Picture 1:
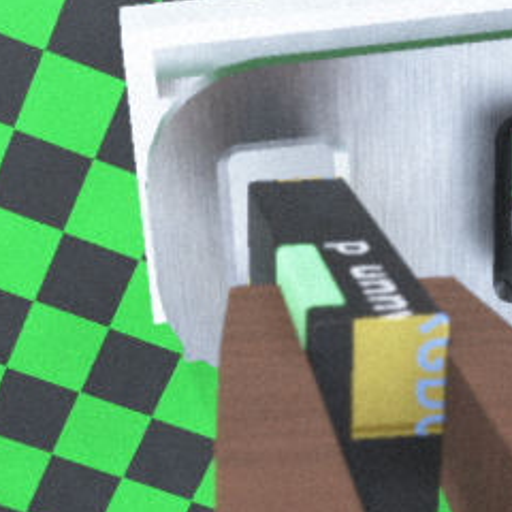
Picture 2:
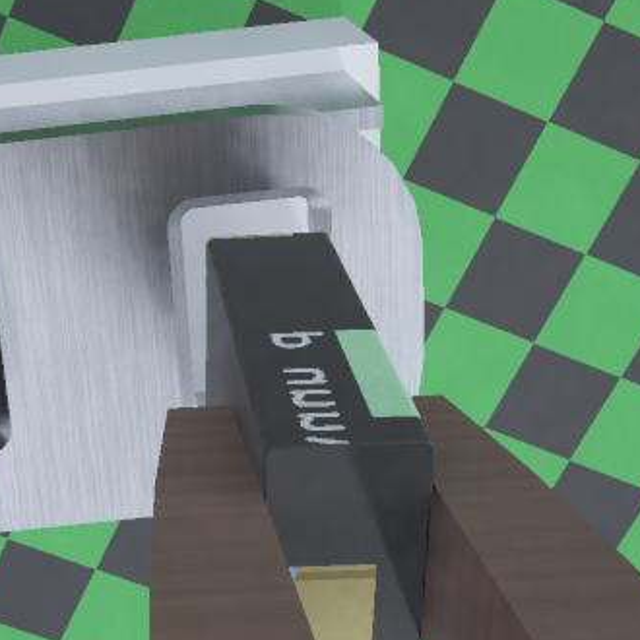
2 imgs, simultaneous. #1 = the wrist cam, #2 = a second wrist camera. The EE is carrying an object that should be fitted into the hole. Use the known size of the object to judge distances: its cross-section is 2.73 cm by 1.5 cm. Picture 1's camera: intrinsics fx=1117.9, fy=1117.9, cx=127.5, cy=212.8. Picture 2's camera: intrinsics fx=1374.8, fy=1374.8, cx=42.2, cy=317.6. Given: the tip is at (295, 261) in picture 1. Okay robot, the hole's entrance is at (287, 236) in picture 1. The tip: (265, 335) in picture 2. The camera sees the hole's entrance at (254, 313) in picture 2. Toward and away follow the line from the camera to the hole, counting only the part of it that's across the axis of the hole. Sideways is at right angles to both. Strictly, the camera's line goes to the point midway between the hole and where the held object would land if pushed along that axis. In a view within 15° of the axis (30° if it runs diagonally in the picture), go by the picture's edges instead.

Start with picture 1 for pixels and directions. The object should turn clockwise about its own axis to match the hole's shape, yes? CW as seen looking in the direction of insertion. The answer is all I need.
No

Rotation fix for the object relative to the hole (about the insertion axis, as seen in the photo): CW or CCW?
CCW

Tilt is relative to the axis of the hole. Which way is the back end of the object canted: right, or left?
It's canted right.

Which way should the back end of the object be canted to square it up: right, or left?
It should be canted left.

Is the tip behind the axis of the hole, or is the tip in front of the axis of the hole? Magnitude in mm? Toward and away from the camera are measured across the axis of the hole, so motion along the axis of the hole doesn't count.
0.5 mm behind

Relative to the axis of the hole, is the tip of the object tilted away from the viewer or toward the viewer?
Away

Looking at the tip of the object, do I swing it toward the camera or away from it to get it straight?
Toward
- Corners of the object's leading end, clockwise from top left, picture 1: (246, 180), (344, 175), (341, 337), (249, 342)
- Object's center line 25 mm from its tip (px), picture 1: (328, 329)
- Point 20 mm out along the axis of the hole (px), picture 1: (307, 289)
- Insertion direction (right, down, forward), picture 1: [-0.02, -0.37, 0.93]
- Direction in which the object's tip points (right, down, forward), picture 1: [-0.04, -0.33, 0.94]
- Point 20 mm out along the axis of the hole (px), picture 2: (281, 375)
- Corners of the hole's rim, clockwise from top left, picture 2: (181, 214), (315, 200), (322, 406), (197, 420)
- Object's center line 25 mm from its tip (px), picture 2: (297, 432)
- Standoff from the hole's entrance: 8.7 mm
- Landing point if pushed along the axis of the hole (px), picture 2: (254, 309)
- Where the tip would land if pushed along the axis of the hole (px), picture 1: (287, 239)
